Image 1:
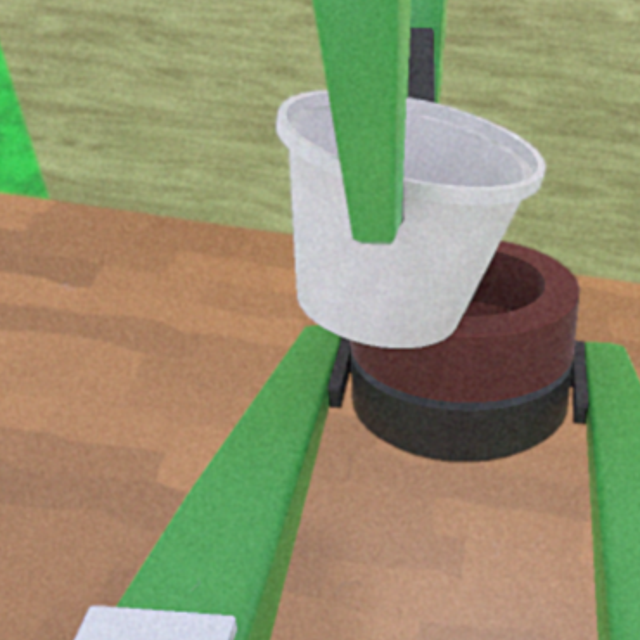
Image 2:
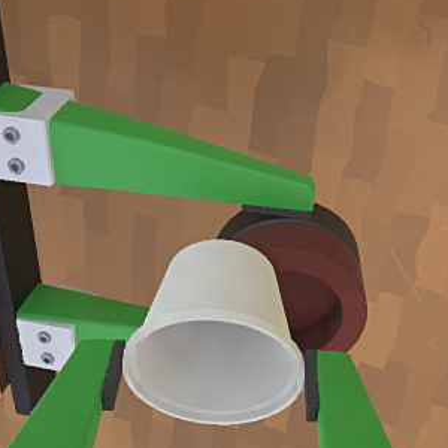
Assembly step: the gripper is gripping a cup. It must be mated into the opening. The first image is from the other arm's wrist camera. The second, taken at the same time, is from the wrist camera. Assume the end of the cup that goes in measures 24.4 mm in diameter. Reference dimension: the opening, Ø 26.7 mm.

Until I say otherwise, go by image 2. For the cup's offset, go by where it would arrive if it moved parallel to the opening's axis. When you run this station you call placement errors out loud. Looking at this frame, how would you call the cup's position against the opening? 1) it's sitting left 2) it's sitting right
1
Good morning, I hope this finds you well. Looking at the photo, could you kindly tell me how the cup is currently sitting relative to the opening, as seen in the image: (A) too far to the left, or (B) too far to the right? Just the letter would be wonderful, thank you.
A
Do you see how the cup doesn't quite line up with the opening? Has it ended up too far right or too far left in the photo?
It's ended up too far left.
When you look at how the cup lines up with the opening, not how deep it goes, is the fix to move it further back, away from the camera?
Yes
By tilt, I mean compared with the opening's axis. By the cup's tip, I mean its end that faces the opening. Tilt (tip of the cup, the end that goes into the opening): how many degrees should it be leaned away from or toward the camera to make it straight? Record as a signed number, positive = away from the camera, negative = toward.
10.8°
